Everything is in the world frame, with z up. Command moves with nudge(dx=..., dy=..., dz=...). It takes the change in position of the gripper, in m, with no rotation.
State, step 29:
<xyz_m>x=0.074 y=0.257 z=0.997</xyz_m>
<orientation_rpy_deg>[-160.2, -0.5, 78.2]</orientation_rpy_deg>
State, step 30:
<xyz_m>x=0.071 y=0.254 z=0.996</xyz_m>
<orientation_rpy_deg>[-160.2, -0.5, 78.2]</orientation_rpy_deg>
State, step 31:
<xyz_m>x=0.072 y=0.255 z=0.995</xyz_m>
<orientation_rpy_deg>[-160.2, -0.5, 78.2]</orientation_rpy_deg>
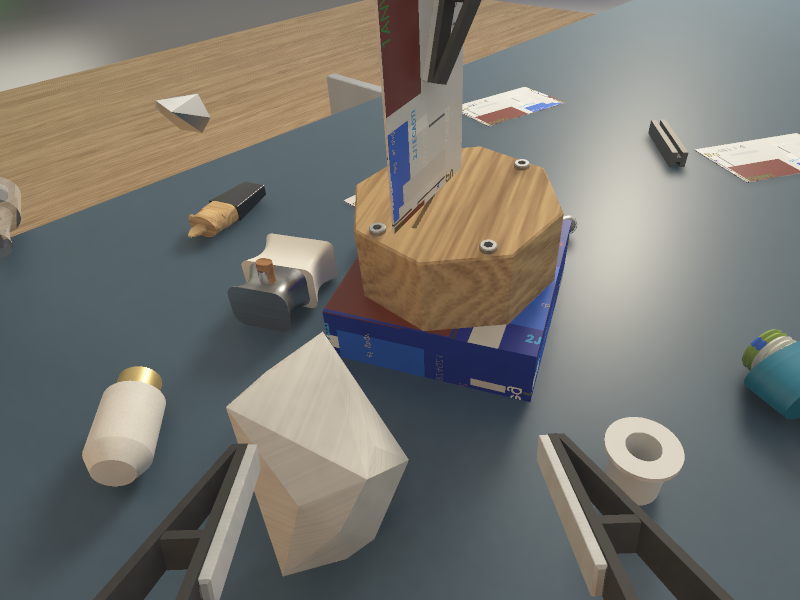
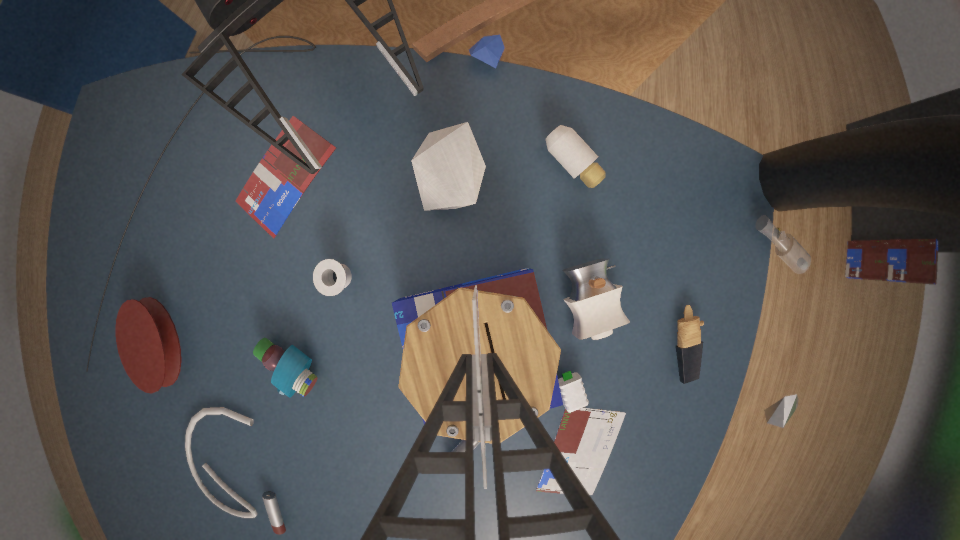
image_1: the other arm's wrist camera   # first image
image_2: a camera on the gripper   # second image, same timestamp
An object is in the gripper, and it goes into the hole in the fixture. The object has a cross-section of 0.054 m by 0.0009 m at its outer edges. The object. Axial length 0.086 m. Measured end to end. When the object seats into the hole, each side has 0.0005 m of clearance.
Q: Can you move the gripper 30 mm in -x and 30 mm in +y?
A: nudge(dx=-0.030, dy=0.030, dz=0.000)

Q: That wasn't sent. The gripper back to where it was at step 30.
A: nudge(dx=-0.001, dy=-0.001, dz=0.001)
